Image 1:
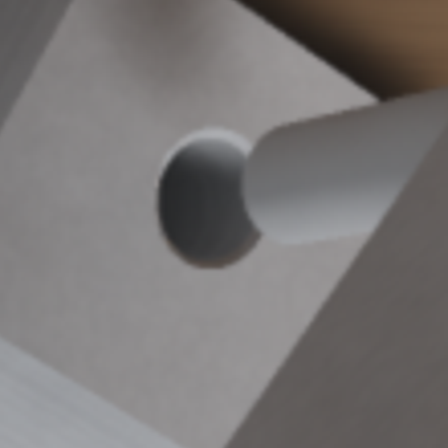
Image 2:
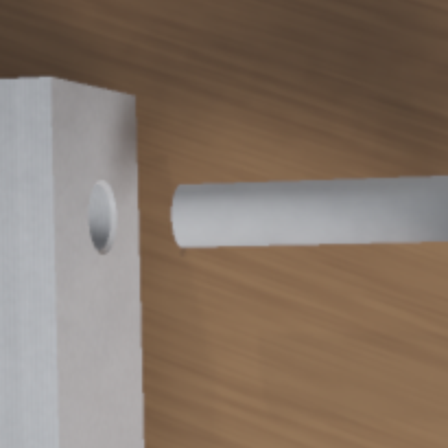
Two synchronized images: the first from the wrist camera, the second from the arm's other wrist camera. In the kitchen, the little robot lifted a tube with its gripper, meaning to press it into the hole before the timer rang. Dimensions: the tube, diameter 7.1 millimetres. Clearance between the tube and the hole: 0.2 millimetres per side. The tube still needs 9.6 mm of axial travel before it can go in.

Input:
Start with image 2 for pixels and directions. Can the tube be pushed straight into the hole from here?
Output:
Yes. It's lined up and straight, so push it straight in.
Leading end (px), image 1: (292, 183)
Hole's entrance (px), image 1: (213, 197)
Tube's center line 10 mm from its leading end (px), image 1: (382, 165)
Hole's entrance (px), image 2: (103, 217)
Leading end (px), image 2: (182, 215)
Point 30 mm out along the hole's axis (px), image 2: (358, 210)
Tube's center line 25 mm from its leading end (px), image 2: (399, 209)
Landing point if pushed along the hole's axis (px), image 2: (102, 217)
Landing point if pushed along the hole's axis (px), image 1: (213, 199)
